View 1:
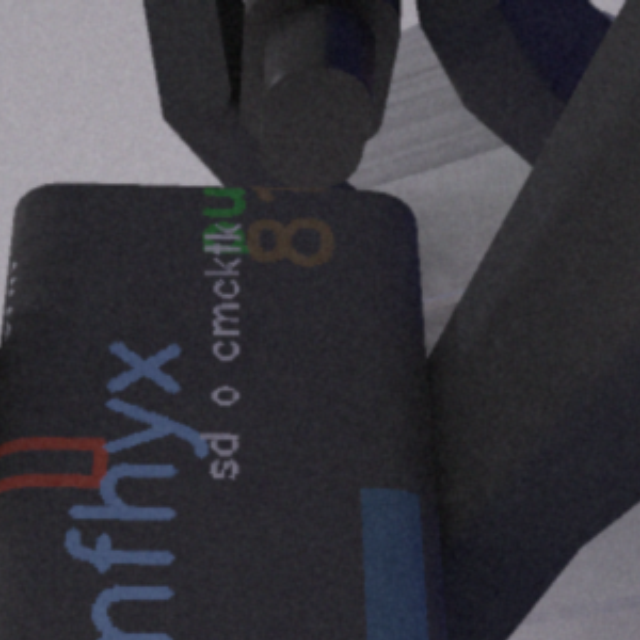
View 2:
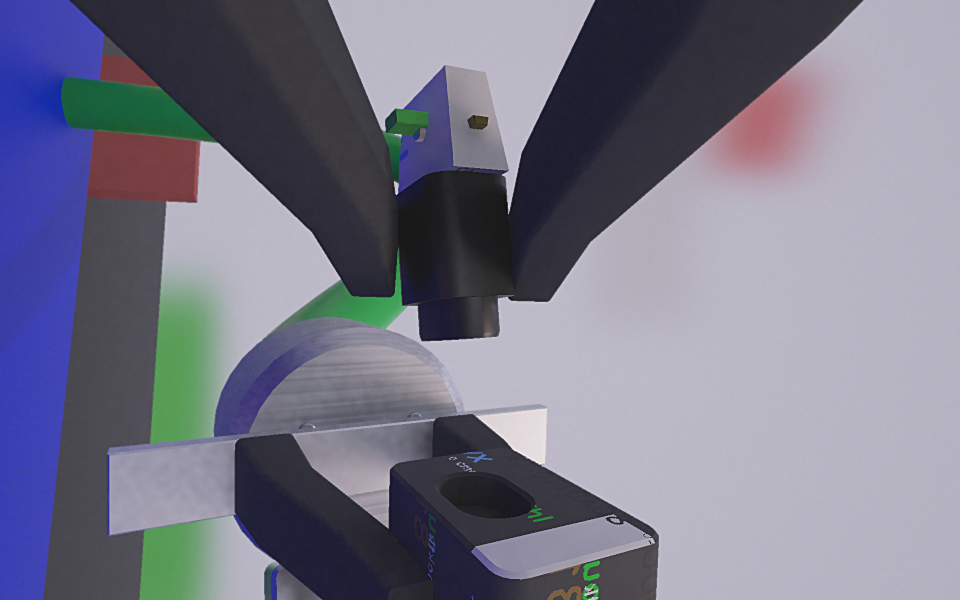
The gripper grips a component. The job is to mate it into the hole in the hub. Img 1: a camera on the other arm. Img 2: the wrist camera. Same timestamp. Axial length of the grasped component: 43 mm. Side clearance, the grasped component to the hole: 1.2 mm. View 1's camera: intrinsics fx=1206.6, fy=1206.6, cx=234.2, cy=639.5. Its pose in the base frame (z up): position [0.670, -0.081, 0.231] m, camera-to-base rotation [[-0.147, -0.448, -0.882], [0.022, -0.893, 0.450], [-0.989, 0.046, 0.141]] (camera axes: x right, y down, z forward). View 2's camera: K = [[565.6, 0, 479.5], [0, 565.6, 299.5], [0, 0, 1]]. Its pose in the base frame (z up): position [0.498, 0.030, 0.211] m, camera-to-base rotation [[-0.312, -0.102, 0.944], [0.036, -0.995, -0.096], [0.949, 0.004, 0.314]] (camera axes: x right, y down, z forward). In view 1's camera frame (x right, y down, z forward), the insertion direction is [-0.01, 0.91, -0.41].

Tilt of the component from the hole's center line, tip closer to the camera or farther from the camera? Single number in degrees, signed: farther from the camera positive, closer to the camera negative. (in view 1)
+7.9
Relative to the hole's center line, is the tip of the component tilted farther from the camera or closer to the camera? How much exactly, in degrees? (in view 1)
farther, 7.9°
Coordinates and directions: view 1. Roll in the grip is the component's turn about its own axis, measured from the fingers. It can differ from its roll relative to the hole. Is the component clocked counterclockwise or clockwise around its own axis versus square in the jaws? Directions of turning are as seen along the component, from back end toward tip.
counterclockwise
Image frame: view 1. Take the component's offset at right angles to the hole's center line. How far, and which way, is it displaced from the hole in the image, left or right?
6 mm right
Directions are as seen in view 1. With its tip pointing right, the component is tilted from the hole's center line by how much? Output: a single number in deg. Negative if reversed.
-2.9
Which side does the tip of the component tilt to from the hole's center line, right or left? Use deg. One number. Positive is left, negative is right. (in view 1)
+2.9
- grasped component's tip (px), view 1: (314,132)
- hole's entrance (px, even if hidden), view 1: (255,366)
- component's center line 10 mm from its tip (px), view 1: (317,46)
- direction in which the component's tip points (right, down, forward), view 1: [-0.05, 0.96, -0.28]
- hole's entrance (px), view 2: (483,492)
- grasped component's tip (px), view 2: (458,339)
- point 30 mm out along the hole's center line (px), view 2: (488,323)
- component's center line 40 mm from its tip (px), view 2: (442,107)
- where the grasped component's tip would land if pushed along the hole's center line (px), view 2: (454,497)
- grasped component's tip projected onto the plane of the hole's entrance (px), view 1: (320,367)
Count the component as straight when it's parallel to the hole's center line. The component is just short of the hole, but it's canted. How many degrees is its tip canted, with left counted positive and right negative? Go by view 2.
-5.8°
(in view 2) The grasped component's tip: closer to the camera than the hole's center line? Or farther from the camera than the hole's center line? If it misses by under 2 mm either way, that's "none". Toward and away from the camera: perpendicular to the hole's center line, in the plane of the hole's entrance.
closer
